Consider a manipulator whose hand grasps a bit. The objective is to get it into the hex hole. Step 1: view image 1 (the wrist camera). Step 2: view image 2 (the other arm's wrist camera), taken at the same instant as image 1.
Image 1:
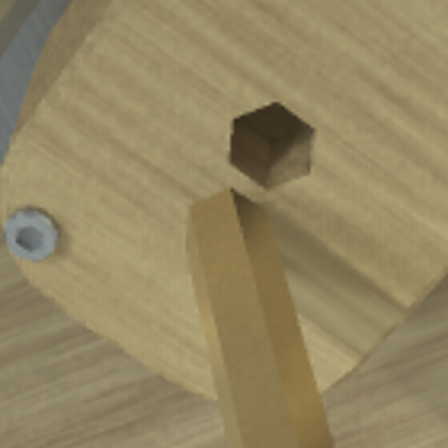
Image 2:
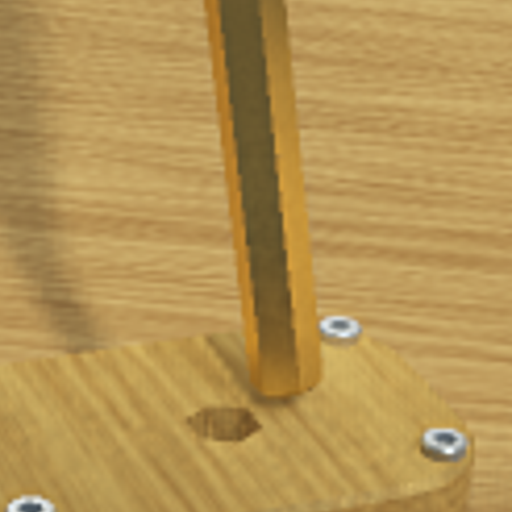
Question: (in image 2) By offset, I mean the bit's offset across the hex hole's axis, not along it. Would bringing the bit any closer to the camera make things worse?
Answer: No
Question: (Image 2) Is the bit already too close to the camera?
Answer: No
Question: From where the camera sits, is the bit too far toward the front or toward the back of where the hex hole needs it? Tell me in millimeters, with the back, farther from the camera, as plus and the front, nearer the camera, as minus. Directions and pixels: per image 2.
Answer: +3.1 mm
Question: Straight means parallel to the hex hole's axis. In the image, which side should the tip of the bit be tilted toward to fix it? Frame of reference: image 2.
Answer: Left
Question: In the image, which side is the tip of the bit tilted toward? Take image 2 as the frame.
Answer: Right
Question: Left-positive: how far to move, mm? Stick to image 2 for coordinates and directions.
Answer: 6.1 mm
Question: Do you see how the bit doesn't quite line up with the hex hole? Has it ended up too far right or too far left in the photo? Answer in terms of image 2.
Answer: It's ended up too far right.
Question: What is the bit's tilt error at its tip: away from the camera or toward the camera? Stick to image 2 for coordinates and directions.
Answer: The tip is off by 5° toward the camera.
